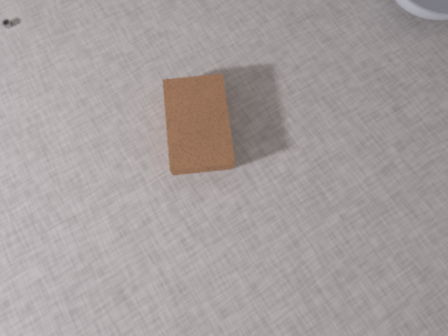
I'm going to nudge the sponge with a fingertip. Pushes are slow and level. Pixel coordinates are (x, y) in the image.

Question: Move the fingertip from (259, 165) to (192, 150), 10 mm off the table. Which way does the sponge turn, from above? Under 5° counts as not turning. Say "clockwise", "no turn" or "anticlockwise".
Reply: clockwise
